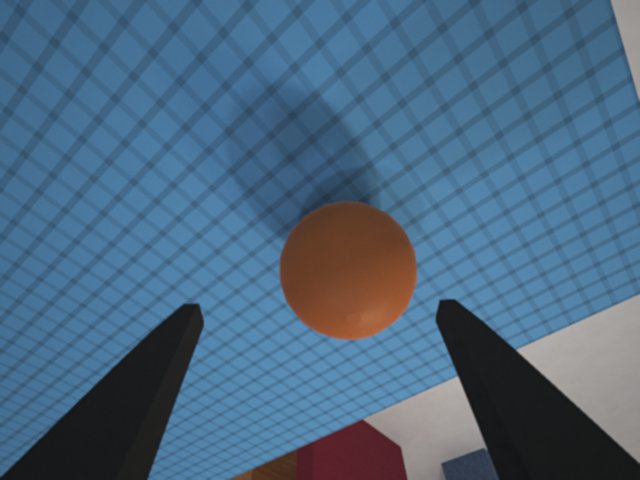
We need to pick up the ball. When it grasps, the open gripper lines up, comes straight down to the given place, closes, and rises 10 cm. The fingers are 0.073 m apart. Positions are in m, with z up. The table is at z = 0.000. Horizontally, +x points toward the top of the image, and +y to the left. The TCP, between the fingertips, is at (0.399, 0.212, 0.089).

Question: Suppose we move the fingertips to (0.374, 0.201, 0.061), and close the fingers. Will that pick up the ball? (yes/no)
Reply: no
